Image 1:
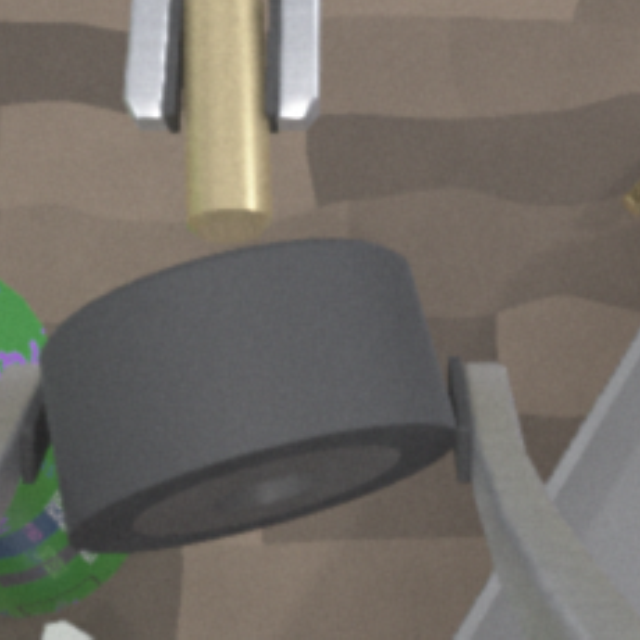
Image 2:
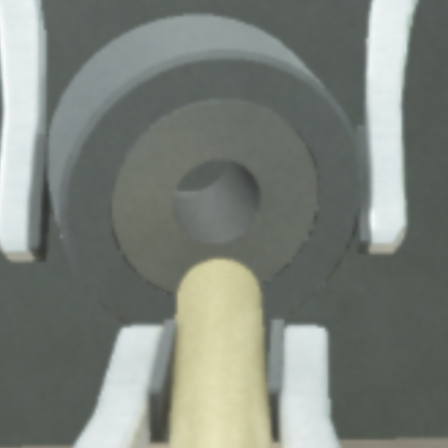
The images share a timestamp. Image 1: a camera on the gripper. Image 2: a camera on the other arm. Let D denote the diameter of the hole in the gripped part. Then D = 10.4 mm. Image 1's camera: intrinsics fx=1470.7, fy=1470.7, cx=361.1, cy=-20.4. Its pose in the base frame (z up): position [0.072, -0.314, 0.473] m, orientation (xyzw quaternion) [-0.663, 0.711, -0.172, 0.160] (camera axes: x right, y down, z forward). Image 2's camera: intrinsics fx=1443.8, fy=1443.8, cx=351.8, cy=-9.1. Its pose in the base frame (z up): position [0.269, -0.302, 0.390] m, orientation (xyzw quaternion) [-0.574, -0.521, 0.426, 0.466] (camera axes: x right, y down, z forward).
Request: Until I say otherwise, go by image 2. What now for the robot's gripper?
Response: Tilt the gripped part's tail end 11° right, pivoting on its leading end. Shift the gripped part 6.9 mm farther from the camera. Then push it straight on.
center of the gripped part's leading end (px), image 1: (227, 312)
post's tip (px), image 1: (229, 232)
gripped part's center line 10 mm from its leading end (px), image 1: (250, 414)
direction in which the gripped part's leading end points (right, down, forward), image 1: [-0.26, -0.84, 0.47]
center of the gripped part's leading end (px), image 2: (217, 201)
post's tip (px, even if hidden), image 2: (219, 294)
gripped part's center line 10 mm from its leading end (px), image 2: (201, 172)
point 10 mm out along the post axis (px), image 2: (218, 258)
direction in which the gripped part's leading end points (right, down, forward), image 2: [0.28, 0.22, -0.93]
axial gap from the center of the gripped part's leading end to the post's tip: 10.3 mm
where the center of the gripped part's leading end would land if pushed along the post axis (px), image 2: (217, 235)
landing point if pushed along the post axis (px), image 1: (224, 210)

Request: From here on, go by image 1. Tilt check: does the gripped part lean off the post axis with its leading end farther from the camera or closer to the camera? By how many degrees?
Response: 2° farther

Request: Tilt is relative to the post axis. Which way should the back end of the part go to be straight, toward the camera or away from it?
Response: Away from the camera, by 2°.
